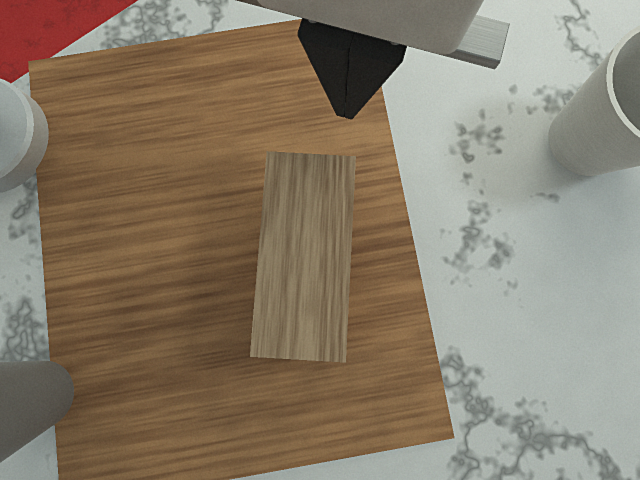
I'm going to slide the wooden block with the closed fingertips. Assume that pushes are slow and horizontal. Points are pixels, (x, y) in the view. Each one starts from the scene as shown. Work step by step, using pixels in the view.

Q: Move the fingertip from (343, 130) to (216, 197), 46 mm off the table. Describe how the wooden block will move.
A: Center of mass: (306, 258)
Looking along the push, its line passes 65 mm right of the center of mass.
Pushing on the right turns it counterclockwise.
Answer: It slides, and turns counterclockwise by about 25° (seen from above).

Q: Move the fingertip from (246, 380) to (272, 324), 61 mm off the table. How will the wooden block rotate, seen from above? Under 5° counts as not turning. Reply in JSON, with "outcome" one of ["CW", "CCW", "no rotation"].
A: Center of mass: (306, 258)
The line of the push goes through the center of mass.
That leaves almost no lever to turn it.
Answer: {"outcome": "no rotation"}

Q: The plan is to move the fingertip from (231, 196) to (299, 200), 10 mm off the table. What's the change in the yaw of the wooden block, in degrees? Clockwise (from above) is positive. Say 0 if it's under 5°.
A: Center of mass: (306, 258)
Looking along the push, its line passes 47 mm left of the center of mass.
Pushing on the left turns it clockwise.
Answer: 26

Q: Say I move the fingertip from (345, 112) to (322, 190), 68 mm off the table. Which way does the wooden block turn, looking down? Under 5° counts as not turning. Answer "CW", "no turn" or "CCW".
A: Center of mass: (306, 258)
Looking along the push, its line passes 1 mm right of the center of mass.
That leaves almost no lever to turn it.
Answer: no turn
